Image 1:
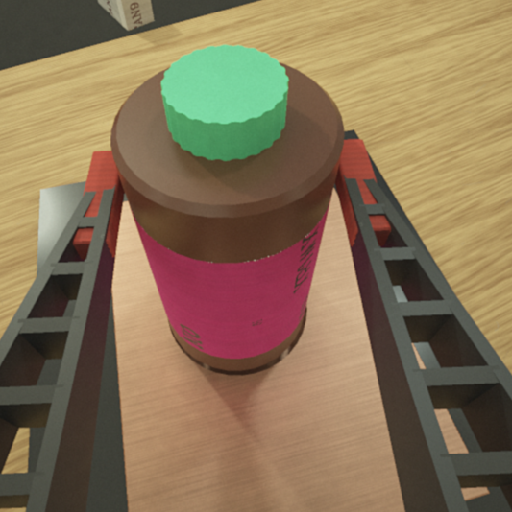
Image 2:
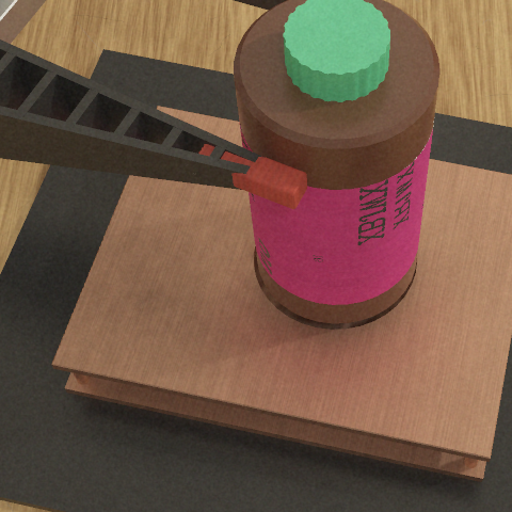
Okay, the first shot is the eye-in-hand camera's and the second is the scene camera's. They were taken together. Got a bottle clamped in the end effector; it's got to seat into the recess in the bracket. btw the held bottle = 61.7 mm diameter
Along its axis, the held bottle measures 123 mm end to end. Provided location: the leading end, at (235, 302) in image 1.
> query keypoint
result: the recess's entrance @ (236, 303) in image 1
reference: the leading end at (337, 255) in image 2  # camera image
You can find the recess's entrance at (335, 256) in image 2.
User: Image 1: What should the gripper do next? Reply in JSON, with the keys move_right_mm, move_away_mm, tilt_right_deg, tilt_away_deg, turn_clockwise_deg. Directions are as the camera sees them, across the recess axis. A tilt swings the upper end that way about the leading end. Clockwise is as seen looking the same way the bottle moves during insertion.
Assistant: {"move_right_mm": 0.6, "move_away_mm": -0.4, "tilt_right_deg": 0, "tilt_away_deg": 0, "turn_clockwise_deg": 0}
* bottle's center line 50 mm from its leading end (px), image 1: (232, 242)
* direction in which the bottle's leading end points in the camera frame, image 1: [0.03, 0.64, 0.77]
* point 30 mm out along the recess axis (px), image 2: (335, 214)
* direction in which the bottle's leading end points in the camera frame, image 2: [-0.04, 0.49, 0.87]
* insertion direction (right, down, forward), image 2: [-0.04, 0.49, 0.87]
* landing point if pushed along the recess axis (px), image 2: (337, 256)
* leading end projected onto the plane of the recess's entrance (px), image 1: (235, 302)
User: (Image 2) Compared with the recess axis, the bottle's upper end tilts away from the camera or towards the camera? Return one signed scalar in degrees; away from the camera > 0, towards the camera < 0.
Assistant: 0
